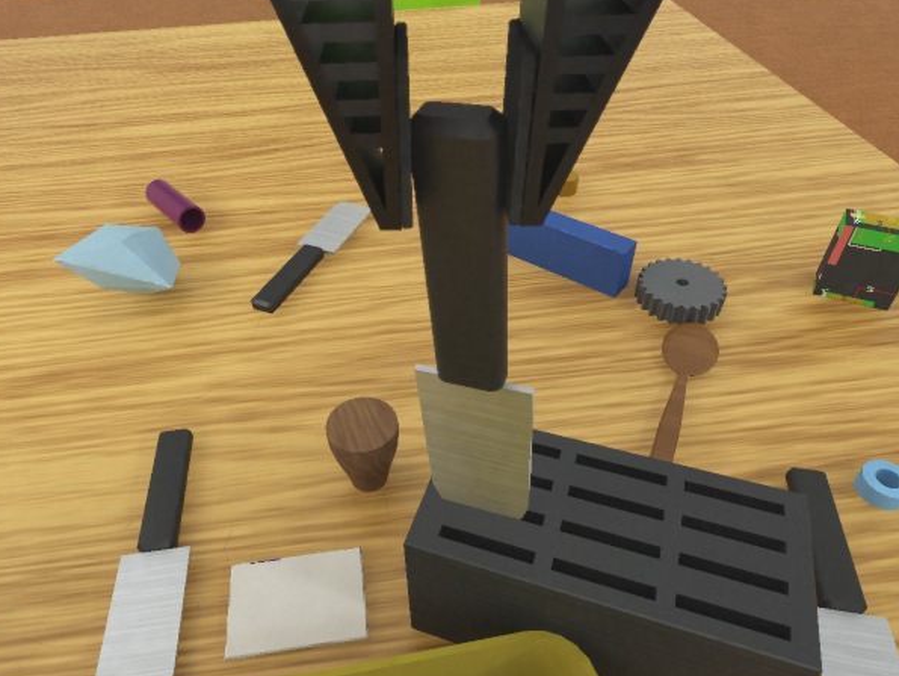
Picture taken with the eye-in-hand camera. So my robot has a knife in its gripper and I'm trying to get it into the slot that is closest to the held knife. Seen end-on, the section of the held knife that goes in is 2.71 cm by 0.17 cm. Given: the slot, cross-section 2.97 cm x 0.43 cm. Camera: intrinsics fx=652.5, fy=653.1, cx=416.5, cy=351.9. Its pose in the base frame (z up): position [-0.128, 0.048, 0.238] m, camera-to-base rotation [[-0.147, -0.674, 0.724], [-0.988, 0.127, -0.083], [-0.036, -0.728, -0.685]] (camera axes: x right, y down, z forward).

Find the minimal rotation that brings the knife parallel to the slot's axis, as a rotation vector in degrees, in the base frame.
[5, 4, 0]

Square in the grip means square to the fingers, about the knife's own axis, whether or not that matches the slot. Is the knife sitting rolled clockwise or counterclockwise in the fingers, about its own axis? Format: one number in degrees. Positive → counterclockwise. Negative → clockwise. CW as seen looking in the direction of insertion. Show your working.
Across its leading end, its midline runs from (443, 497) to (520, 518)
Square in the fingers, that would run from (441, 510) to (521, 504)
So it's rolled about 22° clockwise
So: -22

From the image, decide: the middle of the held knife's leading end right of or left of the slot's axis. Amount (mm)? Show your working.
Leading end at (481, 507), slot at (486, 544)
Gap along the axis ≈ 18.8 mm
Pushed straight in, it lands at (479, 542)
Its miss has a component of 7.2 px left
Scale that way ≈ 3.31 px/mm
Offset = 7.2 / 3.31 = 2.2 mm
So: Left, 2.2 mm

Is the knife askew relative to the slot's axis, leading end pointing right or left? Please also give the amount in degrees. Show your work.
Leading end at (481, 507)
50 mm back along its center line: (474, 399)
If it were straight, that would be at (487, 386)
The difference has a component of 12.6 px left
At about 4.36 px/mm, that's 12.6 / 4.36 = 2.9 mm
Its rear end leans asin(2.9 / 50) = 3° that way, so its leading end points right
So: Right, 3 degrees

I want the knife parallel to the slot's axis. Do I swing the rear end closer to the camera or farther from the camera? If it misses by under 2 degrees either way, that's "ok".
Farther

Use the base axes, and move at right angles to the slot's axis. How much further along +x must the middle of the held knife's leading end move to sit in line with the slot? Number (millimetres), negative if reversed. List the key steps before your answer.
Move right ≈ 2.2 mm, along [-0.27, -0.96, 0.00]
Move farther from the camera ≈ -0.3 mm, along [0.96, -0.27, 0.00]
x: 2.2 × -0.27 + -0.3 × 0.96 = -0.9 mm
So: -0.9

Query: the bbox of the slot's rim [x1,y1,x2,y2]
[437, 524, 536, 564]

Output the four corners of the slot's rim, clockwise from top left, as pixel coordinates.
(442, 524), (536, 552), (533, 564), (437, 536)

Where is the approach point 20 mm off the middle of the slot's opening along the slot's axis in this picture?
(488, 506)
